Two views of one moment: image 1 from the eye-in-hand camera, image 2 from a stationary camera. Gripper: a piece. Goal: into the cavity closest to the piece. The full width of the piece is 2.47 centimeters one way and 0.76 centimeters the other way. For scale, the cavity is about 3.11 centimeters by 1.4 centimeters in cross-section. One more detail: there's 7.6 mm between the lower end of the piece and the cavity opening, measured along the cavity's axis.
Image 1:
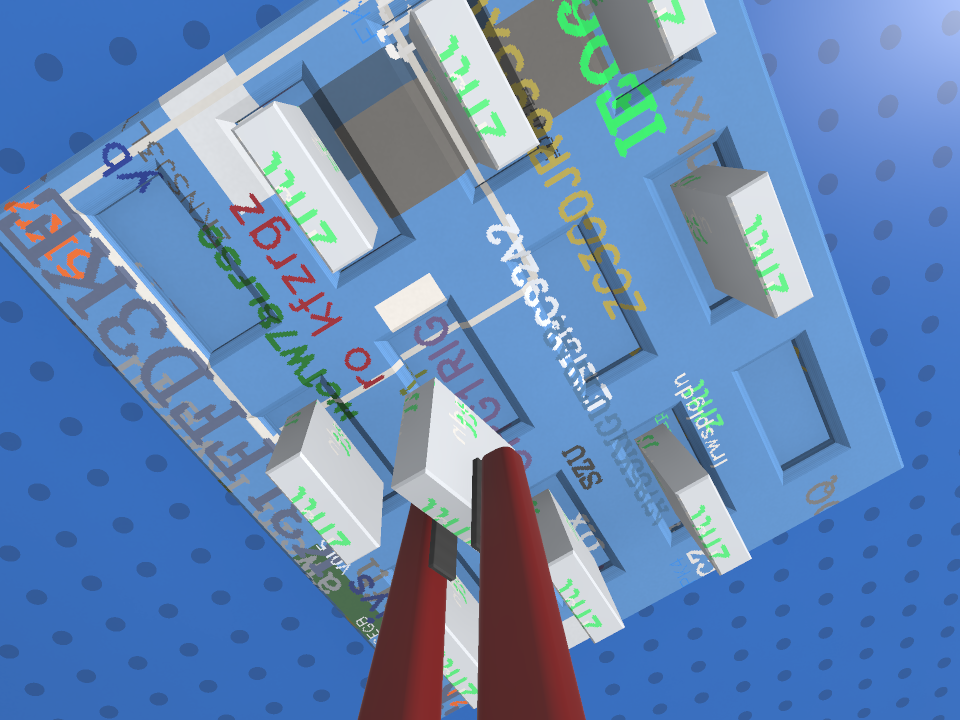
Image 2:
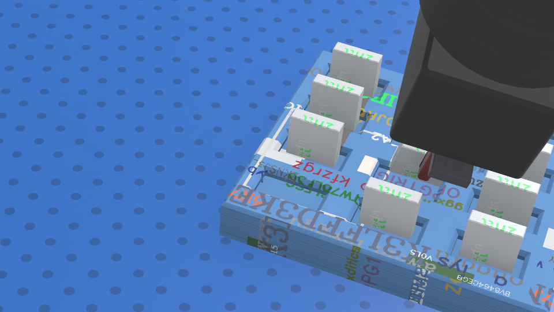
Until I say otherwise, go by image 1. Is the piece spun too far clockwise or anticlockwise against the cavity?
anticlockwise

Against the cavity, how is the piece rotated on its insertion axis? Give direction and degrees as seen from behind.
Anticlockwise 9°

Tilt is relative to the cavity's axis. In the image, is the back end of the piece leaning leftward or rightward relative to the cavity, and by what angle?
Leftward, 10°

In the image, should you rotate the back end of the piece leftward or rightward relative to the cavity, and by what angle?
Rightward, 10°

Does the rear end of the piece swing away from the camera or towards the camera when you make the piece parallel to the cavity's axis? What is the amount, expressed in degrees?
Towards, 16 degrees

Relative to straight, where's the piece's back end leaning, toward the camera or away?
It's leaning away from the camera.

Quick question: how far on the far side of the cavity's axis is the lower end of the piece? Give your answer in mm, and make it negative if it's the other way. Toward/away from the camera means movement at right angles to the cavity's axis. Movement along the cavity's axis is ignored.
+4.3

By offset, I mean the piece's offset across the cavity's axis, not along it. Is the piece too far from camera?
Yes
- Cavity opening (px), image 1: [457, 386]
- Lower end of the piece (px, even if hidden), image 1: [462, 422]
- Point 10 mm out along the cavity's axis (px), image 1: [462, 407]
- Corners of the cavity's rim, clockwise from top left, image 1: [387, 344], [447, 307], [522, 425], [467, 457]
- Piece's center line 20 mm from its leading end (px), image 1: [458, 503]
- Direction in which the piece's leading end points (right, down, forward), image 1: [0.01, -0.62, 0.79]
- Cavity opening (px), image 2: [406, 179]
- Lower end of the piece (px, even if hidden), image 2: [415, 172]
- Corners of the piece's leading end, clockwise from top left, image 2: [392, 159], [441, 174], [438, 186], [390, 171]
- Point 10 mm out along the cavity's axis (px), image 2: [409, 163]
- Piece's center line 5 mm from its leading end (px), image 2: [418, 167]
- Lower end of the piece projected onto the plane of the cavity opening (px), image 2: [413, 184]
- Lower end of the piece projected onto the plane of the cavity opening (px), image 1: [458, 405]

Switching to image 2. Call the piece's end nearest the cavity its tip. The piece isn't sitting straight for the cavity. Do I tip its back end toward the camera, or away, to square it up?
Away
